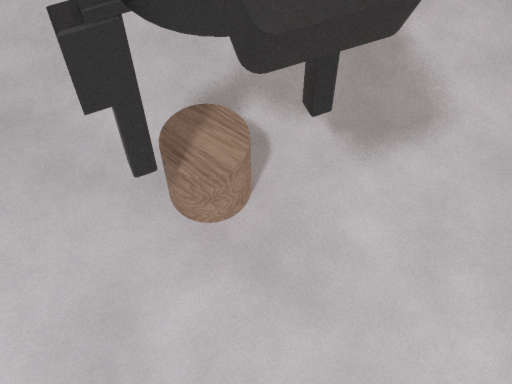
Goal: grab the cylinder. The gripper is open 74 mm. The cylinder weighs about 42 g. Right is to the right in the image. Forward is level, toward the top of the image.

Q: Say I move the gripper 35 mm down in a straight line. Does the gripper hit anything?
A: No.
